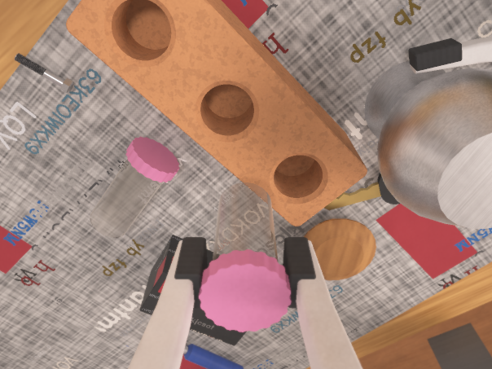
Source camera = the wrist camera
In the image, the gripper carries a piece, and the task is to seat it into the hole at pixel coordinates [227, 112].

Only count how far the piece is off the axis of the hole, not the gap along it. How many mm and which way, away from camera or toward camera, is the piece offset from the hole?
31.8 mm away from the camera.
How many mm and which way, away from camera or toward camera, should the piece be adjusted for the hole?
31.8 mm toward the camera.
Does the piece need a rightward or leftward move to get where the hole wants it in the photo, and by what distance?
Leftward, 8.2 mm
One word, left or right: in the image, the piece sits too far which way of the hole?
right
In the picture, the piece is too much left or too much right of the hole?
Too much right
